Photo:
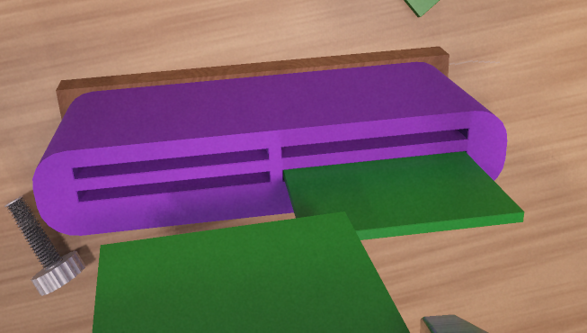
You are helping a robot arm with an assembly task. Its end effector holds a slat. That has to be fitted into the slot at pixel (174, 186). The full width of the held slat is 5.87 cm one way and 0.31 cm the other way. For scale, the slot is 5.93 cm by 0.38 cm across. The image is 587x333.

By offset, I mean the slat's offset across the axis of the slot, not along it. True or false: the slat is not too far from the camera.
True

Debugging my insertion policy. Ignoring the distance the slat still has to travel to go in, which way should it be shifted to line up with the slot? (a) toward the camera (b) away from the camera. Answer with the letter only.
b

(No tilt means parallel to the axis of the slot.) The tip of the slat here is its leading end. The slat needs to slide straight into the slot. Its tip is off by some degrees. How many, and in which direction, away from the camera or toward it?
3 degrees, toward the camera.

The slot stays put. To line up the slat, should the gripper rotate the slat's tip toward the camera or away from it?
Rotate the tip 3° away from the camera.

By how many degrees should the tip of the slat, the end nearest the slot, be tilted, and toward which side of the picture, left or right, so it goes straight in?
4° to the right

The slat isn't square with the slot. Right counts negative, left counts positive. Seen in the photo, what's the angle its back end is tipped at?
-4°

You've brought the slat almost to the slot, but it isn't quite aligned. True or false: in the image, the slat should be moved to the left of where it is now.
True
